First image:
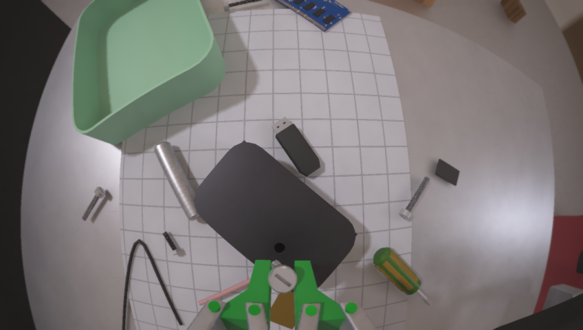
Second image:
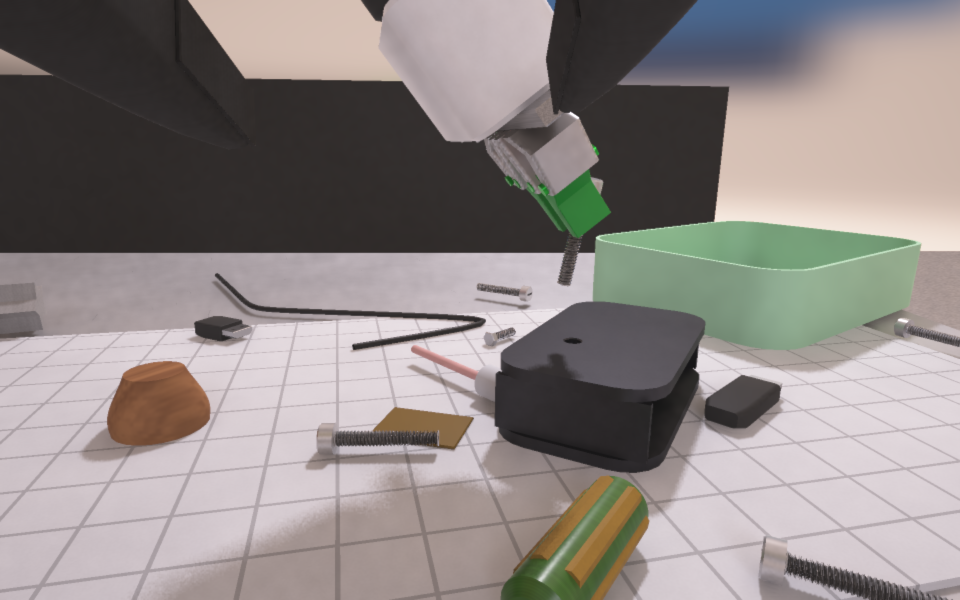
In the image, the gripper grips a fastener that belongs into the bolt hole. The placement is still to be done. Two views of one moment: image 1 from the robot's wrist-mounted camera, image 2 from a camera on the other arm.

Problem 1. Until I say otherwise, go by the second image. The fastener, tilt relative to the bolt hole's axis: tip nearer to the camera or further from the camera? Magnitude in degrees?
2° further
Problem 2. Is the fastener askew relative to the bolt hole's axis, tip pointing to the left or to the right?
Left
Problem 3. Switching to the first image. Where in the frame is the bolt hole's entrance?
(279, 248)
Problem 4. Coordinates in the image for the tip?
(276, 265)
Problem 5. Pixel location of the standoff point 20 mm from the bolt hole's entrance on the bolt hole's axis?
(279, 255)
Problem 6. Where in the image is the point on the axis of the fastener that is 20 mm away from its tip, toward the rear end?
(278, 270)
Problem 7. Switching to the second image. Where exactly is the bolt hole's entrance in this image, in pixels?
(572, 340)
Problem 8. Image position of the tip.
(563, 284)
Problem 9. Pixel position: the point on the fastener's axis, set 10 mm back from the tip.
(569, 260)
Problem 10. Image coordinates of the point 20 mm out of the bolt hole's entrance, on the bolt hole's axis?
(575, 294)
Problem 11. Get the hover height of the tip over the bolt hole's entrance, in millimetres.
24.1
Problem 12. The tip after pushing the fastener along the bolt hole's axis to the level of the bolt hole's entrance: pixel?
(561, 339)
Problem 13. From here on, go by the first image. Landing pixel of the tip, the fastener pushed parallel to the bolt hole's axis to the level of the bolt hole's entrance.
(276, 254)
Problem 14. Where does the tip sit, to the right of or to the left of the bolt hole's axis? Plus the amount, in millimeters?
1.8 mm left
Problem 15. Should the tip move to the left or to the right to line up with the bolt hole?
Right
